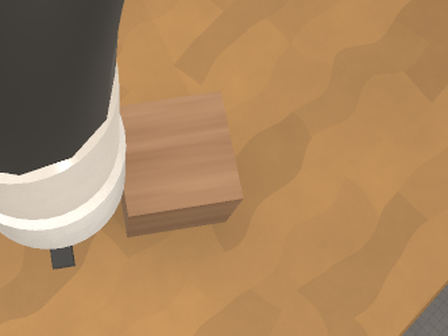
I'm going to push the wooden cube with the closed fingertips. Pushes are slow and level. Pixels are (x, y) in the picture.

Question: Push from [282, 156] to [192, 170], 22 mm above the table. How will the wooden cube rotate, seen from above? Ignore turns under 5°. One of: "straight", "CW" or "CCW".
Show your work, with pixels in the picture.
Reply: In the picture, it goes mostly left.
The center of mass is at [171, 168]. Projected to the push's height, it's at [170, 172].
The push's line passes through the center of mass.
Pushing left, through the center of mass, slides it with almost no turn.
Answer: straight
